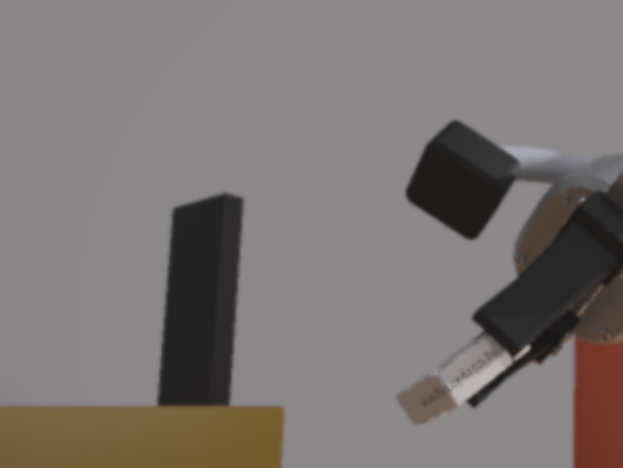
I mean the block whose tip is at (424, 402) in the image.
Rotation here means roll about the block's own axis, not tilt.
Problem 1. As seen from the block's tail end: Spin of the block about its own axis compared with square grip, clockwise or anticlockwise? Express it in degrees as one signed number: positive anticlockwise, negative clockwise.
17.5
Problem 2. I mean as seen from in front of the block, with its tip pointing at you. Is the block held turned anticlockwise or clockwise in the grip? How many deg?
clockwise, 17.5°
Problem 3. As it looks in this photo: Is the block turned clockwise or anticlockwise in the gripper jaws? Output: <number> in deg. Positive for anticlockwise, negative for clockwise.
-17.5
